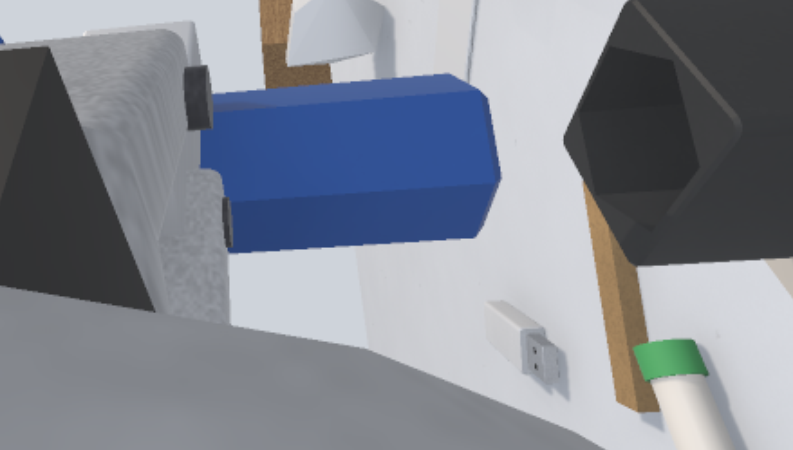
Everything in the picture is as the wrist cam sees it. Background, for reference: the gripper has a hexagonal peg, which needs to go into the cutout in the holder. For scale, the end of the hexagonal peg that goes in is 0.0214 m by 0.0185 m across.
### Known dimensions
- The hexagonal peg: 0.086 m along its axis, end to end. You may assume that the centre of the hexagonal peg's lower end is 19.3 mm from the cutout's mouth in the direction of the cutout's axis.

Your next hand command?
It's lined up and straight, so slide it straight in.
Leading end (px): x=471, y=152
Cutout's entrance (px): x=629, y=135
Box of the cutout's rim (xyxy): [580, 47, 696, 227]
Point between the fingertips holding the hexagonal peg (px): x=165, y=134
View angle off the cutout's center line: 59.6°
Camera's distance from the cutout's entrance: 8.9 cm
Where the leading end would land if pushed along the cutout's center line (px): x=631, y=139
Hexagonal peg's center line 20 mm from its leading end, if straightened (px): x=312, y=164
